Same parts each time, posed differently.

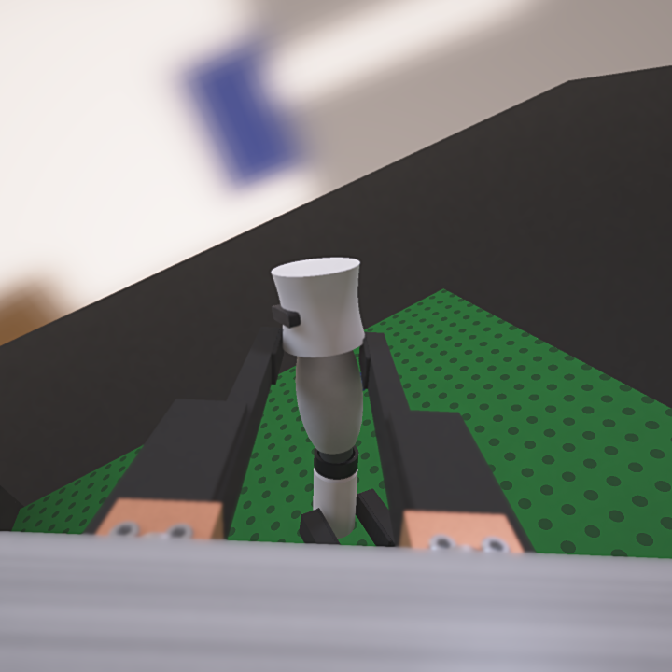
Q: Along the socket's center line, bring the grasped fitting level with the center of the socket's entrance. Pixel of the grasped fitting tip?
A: (336, 455)
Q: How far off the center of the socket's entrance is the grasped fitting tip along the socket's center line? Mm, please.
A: 1.0 mm

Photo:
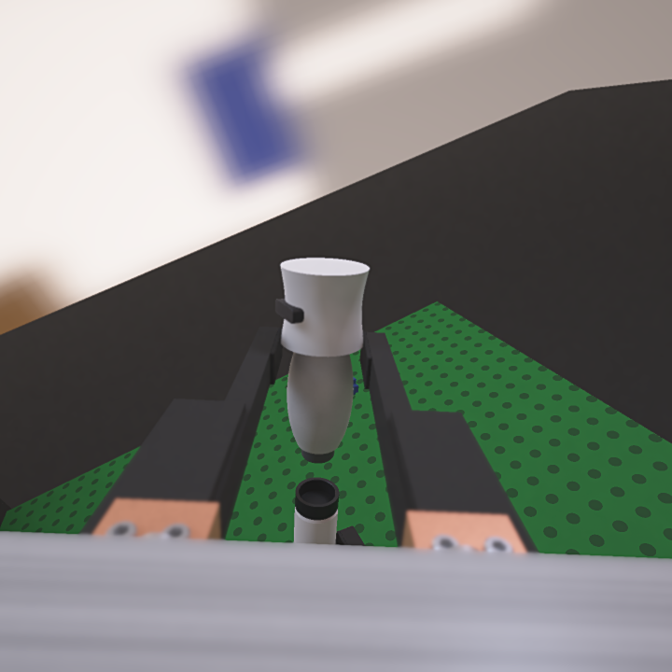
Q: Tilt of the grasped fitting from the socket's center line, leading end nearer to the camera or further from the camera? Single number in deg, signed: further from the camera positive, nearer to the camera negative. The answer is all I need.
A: 0.0
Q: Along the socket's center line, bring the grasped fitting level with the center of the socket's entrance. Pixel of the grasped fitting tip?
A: (315, 491)
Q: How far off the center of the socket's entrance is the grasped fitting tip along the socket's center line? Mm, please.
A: 19.6 mm

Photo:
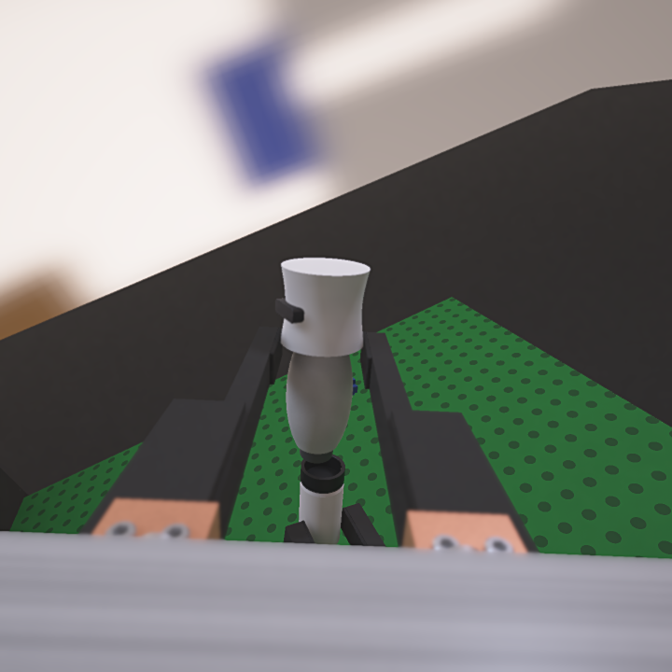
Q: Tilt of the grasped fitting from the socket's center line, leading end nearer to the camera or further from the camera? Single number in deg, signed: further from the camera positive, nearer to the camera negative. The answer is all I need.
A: 0.0
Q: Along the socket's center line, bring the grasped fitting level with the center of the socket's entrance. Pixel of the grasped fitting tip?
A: (315, 467)
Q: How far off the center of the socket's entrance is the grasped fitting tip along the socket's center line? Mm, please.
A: 7.2 mm

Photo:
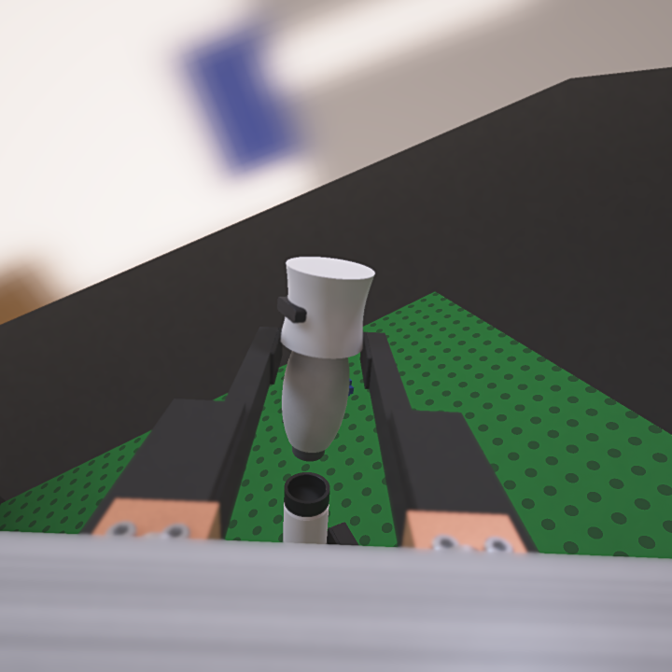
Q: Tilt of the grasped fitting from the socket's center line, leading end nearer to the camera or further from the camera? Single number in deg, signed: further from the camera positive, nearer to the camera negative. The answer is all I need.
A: +0.4
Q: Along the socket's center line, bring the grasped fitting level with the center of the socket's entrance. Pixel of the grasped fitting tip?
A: (307, 475)
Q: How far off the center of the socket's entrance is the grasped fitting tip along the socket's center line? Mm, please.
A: 12.3 mm

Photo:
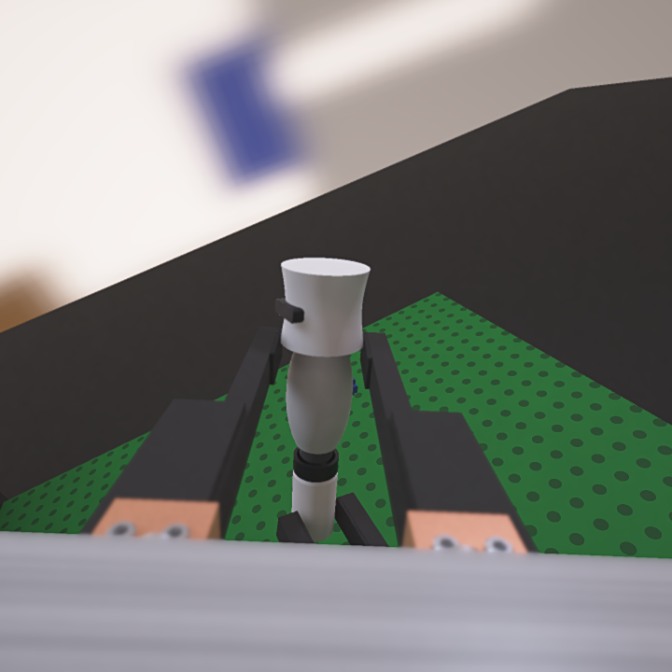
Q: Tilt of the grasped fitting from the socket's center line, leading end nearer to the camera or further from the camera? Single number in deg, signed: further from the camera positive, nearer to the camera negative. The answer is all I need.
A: 0.0
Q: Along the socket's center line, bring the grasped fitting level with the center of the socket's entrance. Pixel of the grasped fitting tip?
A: (316, 454)
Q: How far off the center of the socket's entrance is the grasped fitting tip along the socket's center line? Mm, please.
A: 0.1 mm

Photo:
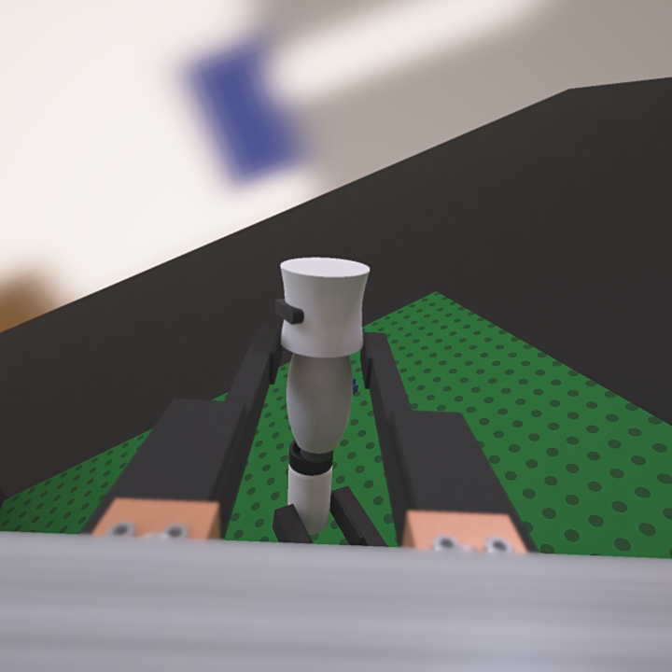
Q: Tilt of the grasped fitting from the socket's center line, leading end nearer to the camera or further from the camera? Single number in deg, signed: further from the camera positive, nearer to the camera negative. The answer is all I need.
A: +0.9
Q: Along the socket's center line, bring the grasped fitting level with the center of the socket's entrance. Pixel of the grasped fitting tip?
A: (317, 453)
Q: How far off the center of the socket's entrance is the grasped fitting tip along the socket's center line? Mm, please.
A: 0.3 mm

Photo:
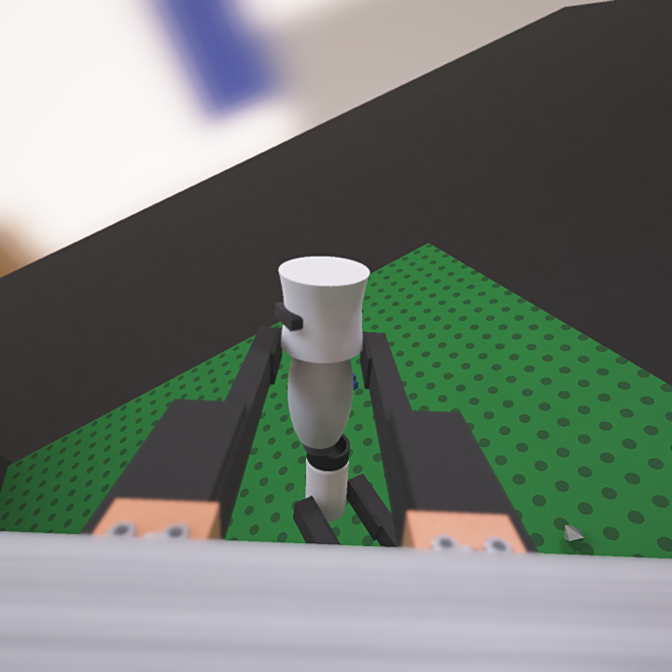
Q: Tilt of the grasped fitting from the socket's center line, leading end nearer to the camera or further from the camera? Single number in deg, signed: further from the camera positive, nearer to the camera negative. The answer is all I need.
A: -0.1
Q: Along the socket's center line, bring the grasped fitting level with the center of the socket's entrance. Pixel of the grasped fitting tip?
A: (318, 446)
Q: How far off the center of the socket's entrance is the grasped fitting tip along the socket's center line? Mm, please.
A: 0.6 mm
